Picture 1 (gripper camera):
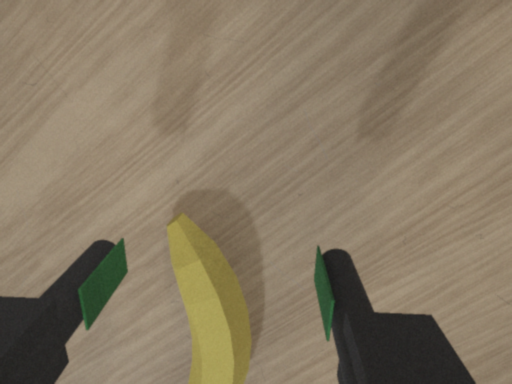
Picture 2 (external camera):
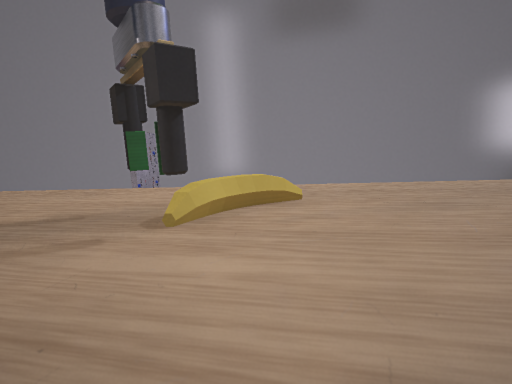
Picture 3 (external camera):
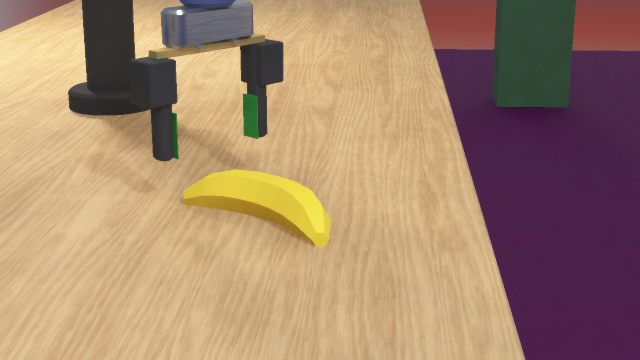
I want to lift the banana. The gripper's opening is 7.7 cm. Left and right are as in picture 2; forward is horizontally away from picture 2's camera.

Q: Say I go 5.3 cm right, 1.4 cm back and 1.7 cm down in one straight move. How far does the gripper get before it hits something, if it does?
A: About 5.0 cm
